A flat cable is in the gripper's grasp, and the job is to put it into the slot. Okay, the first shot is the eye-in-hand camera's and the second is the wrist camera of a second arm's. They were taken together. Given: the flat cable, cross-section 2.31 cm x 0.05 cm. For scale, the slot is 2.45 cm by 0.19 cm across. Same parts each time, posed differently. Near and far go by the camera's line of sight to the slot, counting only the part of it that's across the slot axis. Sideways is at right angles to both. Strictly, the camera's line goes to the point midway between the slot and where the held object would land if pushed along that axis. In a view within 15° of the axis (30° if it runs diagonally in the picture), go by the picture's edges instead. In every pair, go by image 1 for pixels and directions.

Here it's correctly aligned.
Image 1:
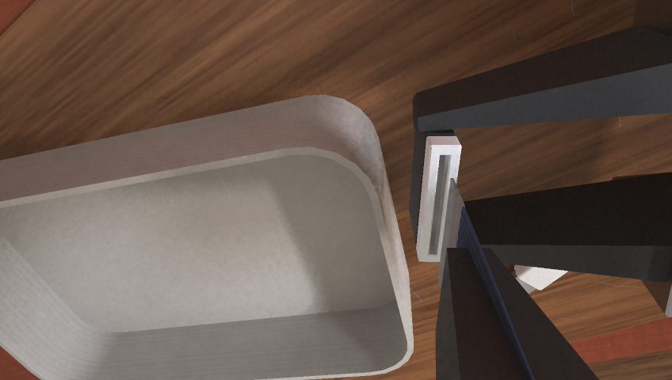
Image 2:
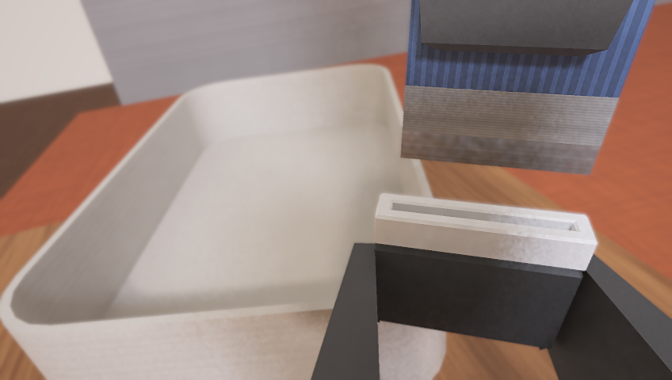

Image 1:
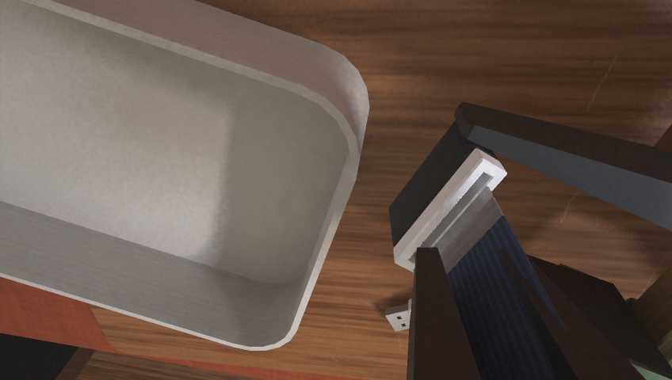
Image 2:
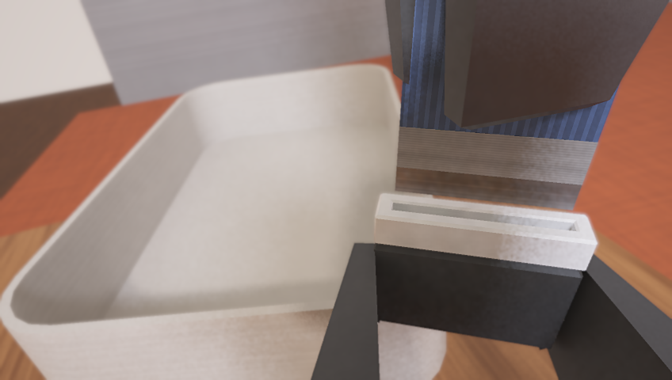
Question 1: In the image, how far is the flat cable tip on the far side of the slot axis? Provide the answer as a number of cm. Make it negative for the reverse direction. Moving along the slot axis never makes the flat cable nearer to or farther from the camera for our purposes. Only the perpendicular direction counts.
0.03

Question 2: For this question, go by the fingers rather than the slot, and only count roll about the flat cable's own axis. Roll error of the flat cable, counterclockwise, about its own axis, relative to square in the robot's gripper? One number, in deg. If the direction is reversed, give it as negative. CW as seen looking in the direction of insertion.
-31

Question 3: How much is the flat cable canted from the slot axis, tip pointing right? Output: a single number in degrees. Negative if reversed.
0

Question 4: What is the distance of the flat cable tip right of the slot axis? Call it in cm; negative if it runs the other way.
-0.03
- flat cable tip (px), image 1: (448, 231)
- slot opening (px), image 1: (447, 221)
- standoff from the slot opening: 0.26 cm

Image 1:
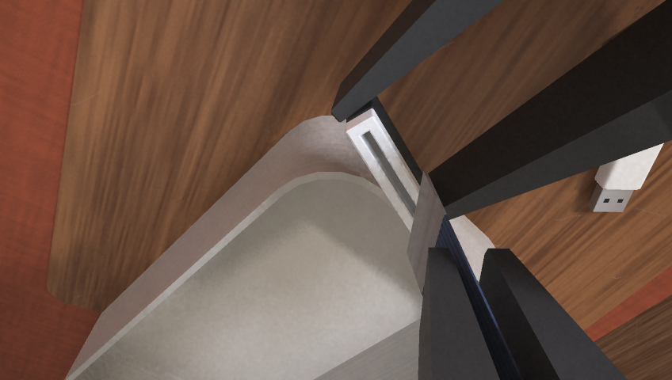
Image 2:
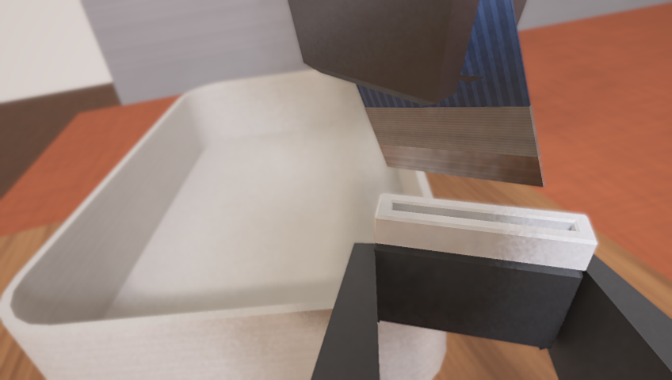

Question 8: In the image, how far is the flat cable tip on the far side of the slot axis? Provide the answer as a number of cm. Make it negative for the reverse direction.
0.39

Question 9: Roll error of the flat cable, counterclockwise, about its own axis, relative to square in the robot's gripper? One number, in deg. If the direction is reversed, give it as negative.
-2

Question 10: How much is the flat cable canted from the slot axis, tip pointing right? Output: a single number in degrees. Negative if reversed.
-7

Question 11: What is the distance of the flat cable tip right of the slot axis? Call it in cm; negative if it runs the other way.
0.23
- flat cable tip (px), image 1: (415, 215)
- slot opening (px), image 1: (396, 183)
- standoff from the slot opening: 0.68 cm

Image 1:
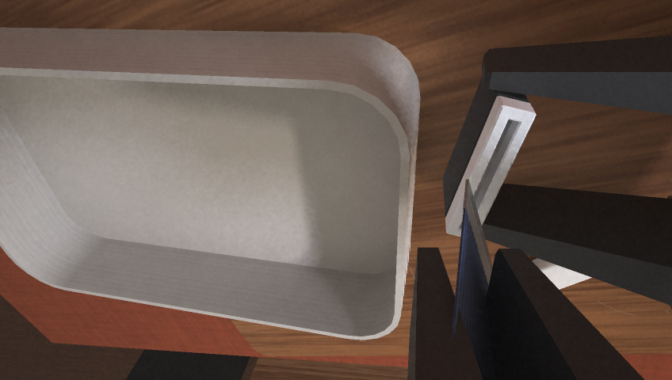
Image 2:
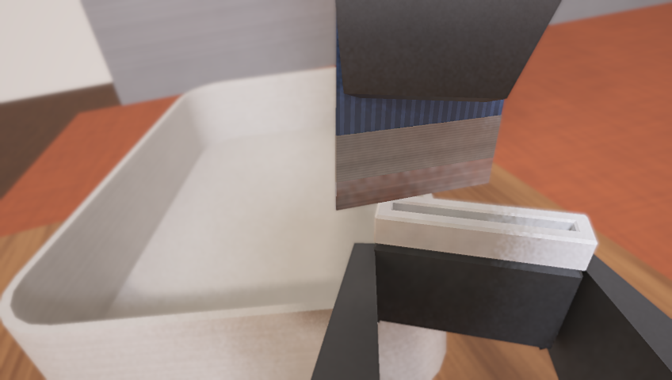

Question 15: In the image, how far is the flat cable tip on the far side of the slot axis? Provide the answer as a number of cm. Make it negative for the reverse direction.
0.88

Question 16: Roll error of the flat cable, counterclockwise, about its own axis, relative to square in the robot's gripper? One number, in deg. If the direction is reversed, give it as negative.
21

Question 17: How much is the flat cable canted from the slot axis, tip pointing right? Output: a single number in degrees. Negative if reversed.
6

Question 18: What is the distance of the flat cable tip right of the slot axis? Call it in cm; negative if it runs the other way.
-0.27
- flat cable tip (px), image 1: (481, 231)
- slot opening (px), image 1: (486, 180)
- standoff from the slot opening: 0.36 cm

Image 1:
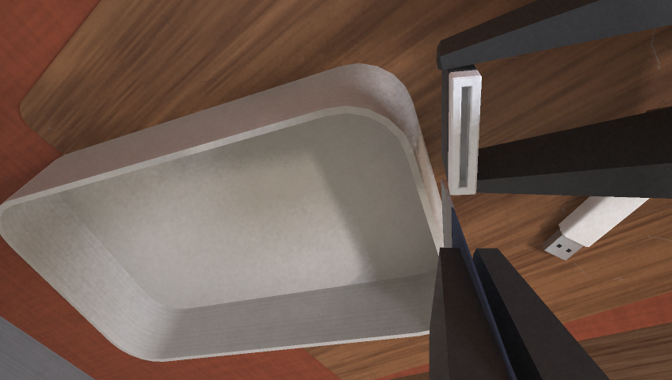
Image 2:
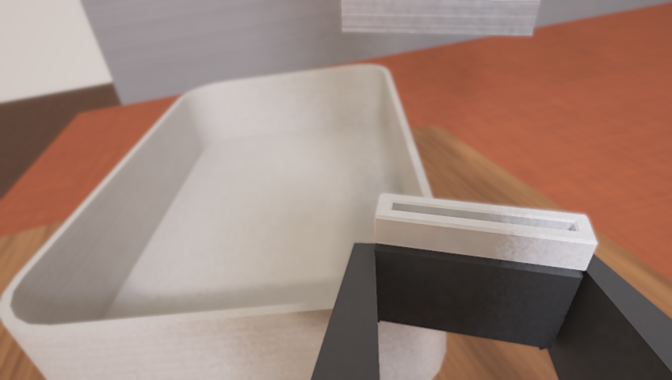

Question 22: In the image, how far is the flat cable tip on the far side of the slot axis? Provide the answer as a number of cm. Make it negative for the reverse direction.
0.73

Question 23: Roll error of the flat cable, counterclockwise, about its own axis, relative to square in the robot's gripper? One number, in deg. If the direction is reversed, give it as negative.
8

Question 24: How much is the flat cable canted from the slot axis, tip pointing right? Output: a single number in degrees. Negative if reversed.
-4

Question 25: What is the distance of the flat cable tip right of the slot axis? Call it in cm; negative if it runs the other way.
-0.85
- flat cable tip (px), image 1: (444, 230)
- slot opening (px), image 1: (464, 140)
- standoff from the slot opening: 2.24 cm
